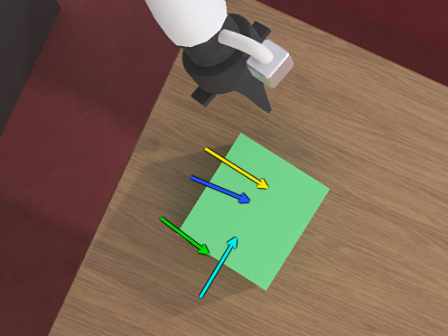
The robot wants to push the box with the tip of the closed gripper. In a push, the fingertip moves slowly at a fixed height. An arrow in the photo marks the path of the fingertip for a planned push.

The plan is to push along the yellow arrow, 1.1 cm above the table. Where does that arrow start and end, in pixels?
From (206, 149) to (266, 186)

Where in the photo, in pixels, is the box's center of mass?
(250, 212)

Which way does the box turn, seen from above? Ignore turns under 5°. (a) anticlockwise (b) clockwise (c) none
b
